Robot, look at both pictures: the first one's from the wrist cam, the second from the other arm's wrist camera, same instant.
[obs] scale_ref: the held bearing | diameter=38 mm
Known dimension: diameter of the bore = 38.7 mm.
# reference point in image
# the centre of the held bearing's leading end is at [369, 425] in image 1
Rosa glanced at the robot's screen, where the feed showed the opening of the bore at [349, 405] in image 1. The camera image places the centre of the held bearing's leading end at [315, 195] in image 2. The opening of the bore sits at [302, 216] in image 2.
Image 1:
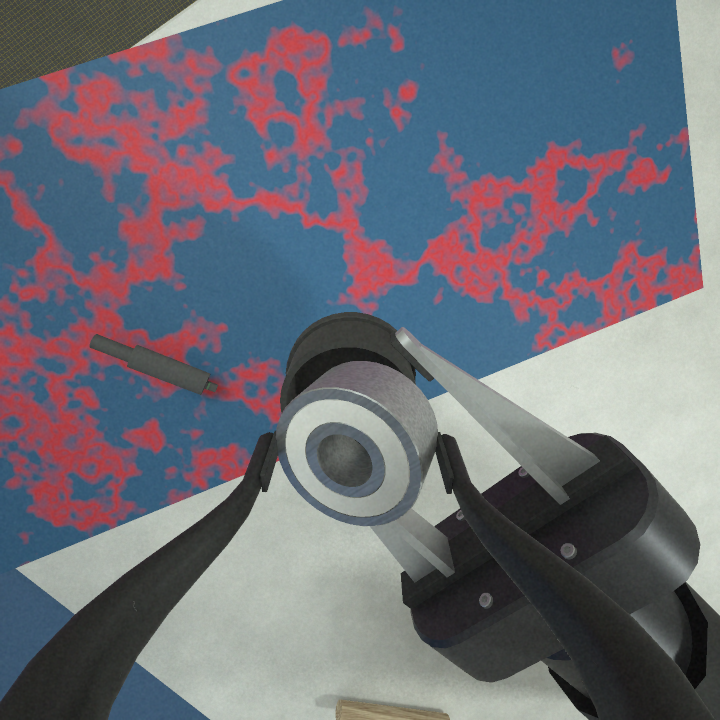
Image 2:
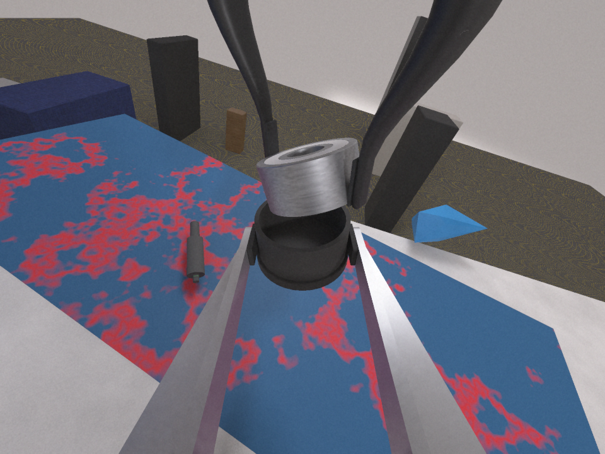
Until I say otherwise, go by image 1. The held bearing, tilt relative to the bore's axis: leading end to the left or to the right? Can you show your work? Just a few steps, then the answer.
Leading end at [369, 425]
10 mm back along its center line: [355, 444]
If it were straight, that would be at [370, 447]
The difference has a component of 14.4 px to the left
At about 3.94 px/mm, that's 14.4 / 3.94 = 3.7 mm
Its tail end leans asin(3.7 / 10) = 22° that way, so its leading end points to the right
Answer: right
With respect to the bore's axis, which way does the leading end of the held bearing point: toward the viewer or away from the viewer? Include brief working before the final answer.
Leading end at [369, 425]
10 mm back along its center line: [355, 444]
If it were straight, that would be at [370, 447]
The difference has a component of 1.1 px toward the viewer
At about 3.28 px/mm, that's 1.1 / 3.28 = 0.3 mm
Its tail end leans asin(0.3 / 10) = 2° that way, so its leading end points away from the viewer
Answer: away
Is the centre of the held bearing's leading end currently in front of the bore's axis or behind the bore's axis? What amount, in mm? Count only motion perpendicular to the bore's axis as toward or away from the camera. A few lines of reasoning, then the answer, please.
Image 1: leading end at [369, 425], bore at [349, 405]
Image 2: leading end at [315, 195], bore at [302, 216]
Let g be the gap along the axis, d the offset away from image 1's camera, and s the offset to the right in image 1
s ≈ 5.8 mm
In image 1 it looks 5.2 mm out along the axis: 0.5 g + 0.86 d - 0.04 s = 5.2
In image 2 it looks 8.3 mm out along the axis: 0.77 g - 0.45 d - 0.45 s = 8.3
Solving: g = 13.3 mm, d = -1.4 mm
Answer: in front, 1.4 mm
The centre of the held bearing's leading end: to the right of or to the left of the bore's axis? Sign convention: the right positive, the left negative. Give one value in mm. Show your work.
Leading end at [369, 425], bore at [349, 405]
Gap along the axis ≈ 13.4 mm
Pushed straight in, it lands at [368, 401]
Its miss has a component of 19.0 px to the right
Scale that way ≈ 3.26 px/mm
Offset = 19.0 / 3.26 = 5.8 mm
Answer: 5.8
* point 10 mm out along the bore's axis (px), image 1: [348, 423]
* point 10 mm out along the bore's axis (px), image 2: [302, 198]
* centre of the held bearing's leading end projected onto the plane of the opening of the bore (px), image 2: [314, 221]
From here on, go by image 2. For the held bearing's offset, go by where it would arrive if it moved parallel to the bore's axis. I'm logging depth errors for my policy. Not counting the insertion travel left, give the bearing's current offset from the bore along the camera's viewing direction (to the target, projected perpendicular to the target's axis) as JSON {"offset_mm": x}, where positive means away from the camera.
{"offset_mm": -2.9}
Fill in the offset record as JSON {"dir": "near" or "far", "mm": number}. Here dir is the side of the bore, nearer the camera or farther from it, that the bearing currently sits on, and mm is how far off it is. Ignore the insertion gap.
{"dir": "near", "mm": 2.9}
